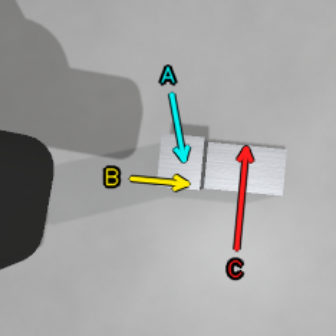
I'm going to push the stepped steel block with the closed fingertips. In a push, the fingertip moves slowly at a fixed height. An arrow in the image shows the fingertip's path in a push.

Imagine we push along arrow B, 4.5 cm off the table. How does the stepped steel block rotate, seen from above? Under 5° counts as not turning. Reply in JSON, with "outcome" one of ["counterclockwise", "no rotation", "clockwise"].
{"outcome": "counterclockwise"}
